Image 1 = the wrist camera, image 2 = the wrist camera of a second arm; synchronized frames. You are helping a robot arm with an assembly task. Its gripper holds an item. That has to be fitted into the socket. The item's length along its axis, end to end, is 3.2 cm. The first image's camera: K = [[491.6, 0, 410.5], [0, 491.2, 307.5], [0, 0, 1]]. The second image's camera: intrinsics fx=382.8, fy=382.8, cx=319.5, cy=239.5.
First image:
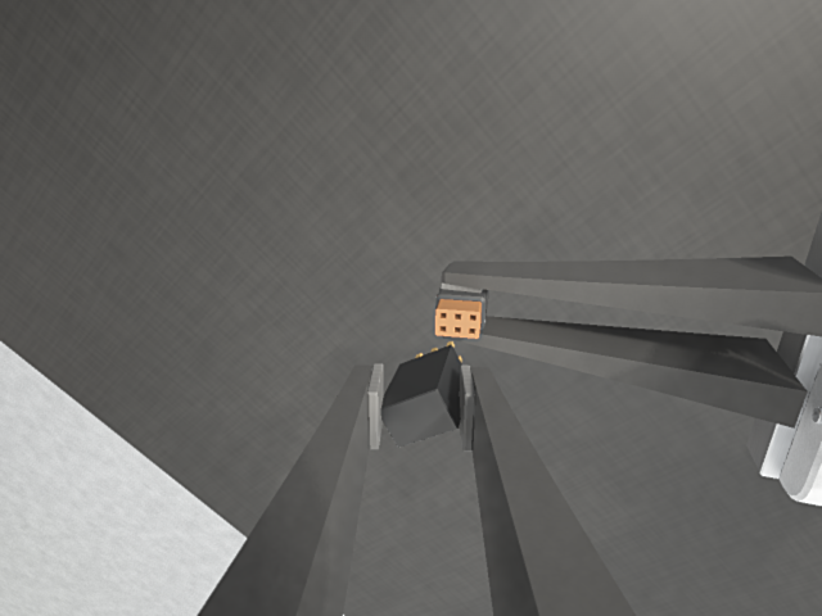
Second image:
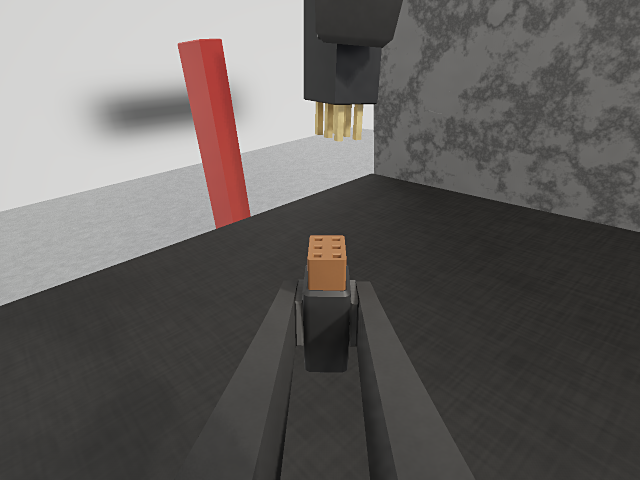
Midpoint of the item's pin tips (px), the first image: [439, 357]
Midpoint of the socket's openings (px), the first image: [457, 323]
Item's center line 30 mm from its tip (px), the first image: [418, 414]
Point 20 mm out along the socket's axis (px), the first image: [450, 350]
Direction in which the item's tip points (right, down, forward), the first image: [0.22, -0.36, 0.91]
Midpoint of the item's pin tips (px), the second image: [337, 136]
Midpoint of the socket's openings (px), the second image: [327, 246]
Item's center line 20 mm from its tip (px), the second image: [340, 47]
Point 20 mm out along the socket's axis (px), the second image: [327, 176]
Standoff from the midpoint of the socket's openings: 29 mm
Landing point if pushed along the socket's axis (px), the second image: [335, 243]
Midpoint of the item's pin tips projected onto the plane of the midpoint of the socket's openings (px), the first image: [451, 317]
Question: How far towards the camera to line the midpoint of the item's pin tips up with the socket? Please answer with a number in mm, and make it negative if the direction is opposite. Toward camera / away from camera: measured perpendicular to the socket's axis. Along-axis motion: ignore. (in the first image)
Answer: -2
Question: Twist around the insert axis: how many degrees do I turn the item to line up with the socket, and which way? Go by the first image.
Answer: 28.2°, clockwise
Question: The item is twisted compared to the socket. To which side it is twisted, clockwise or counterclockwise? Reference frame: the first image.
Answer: Counterclockwise
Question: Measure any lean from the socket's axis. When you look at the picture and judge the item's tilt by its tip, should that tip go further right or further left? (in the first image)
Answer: The tip should go further left.
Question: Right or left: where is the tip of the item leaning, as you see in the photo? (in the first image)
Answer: right
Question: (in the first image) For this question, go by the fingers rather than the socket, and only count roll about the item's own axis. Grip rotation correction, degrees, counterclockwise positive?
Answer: -28.4°
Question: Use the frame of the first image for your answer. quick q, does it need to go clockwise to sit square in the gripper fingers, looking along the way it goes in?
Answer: yes
